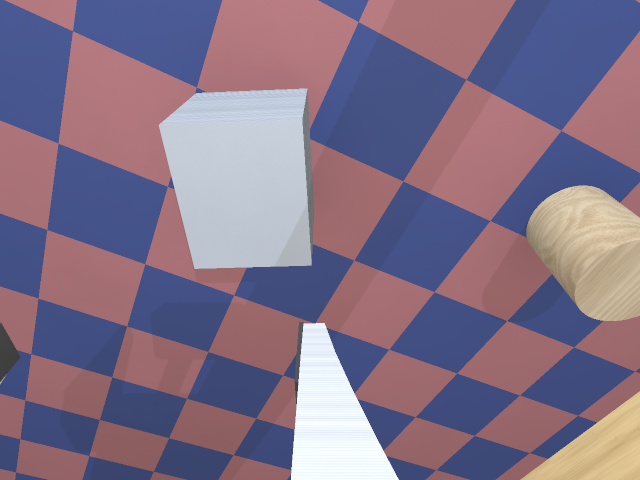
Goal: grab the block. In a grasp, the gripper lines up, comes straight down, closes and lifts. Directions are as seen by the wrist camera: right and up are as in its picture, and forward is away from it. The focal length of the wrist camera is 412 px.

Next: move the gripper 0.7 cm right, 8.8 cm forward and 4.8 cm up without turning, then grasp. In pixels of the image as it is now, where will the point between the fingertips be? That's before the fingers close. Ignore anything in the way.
(248, 187)

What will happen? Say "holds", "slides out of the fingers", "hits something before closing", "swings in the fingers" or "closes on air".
holds

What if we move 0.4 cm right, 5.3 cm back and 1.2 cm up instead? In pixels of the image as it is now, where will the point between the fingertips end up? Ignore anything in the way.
(1, 343)
